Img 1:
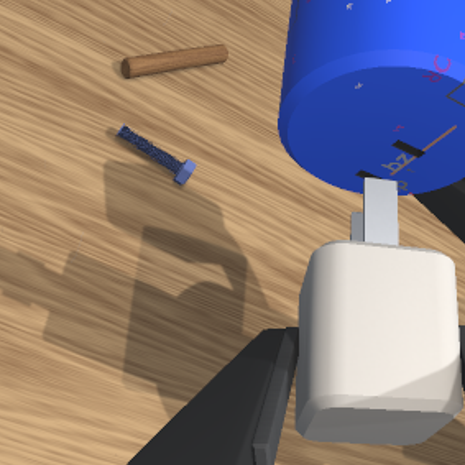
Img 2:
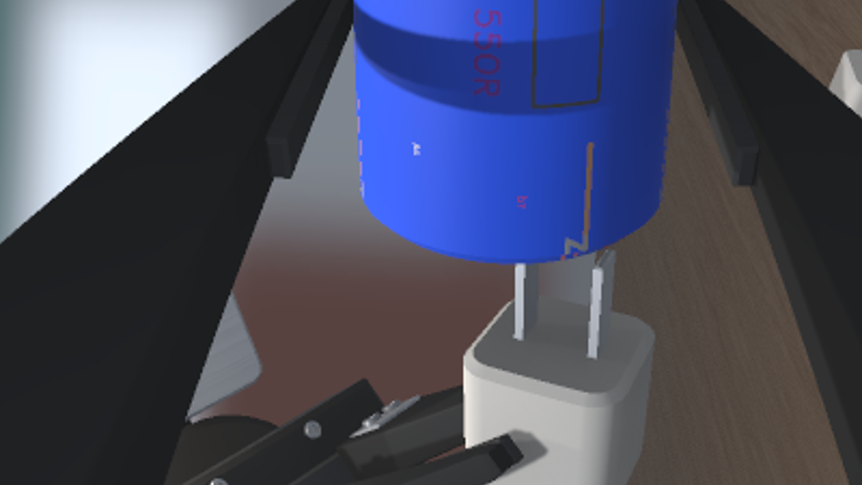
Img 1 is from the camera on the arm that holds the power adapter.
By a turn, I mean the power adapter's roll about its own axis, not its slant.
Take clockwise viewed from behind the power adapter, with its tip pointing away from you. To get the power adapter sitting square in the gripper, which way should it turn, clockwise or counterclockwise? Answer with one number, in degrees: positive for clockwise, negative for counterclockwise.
-13

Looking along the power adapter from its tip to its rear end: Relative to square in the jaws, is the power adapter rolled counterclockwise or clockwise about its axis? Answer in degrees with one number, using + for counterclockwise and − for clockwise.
13

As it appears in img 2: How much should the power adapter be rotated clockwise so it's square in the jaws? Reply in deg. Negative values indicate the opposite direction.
13
